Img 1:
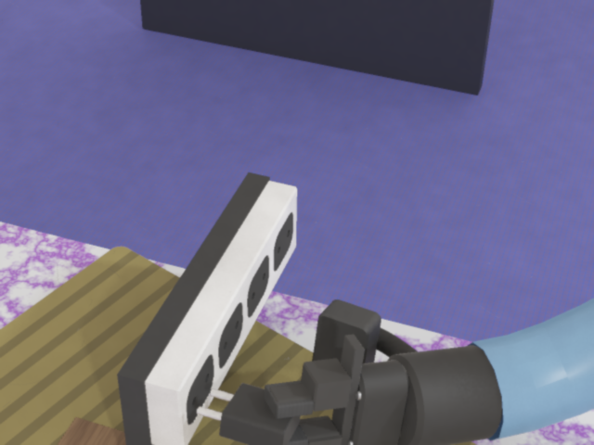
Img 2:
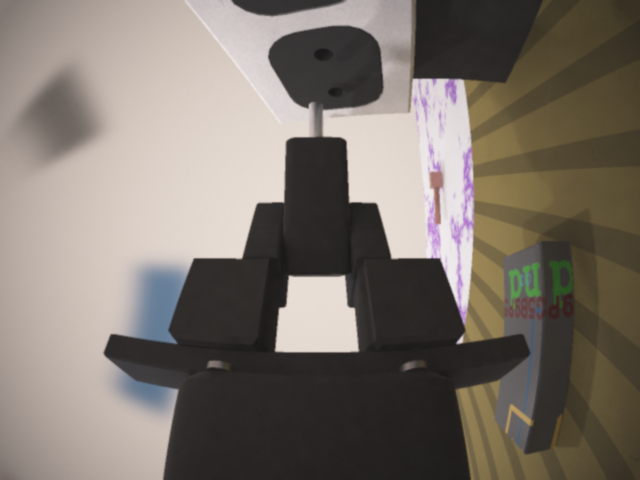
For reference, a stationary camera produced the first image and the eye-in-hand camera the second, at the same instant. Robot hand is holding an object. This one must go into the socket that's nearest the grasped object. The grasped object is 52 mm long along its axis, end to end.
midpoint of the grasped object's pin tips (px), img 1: [204, 400]
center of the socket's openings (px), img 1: [200, 389]
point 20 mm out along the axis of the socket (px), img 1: [232, 398]
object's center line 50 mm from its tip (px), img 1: [288, 426]
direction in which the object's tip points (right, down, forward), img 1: [-0.94, -0.24, 0.23]
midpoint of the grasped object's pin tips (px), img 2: [316, 120]
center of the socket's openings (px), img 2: [330, 74]
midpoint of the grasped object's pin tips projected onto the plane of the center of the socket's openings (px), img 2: [316, 100]
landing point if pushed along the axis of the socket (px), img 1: [190, 397]
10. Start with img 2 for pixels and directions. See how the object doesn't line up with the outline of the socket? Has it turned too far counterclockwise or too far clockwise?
clockwise
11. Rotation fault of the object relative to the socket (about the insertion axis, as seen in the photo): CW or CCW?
CW
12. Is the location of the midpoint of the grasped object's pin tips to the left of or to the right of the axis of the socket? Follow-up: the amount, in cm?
left, 0.44 cm
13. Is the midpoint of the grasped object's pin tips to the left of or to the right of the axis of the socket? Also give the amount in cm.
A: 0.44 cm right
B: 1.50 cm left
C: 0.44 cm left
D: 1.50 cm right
C
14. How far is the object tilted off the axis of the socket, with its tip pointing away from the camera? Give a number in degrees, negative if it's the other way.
1
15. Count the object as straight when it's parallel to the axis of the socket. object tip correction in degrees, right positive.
2
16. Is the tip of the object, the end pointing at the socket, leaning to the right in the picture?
No
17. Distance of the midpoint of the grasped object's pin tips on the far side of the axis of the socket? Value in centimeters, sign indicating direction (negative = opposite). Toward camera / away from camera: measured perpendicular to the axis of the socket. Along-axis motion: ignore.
1.47
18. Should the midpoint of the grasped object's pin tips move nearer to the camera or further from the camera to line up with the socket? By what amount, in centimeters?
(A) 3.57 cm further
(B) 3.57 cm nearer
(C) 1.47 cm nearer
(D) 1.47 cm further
C
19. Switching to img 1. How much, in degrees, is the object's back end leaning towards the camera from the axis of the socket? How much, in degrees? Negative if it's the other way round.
-1
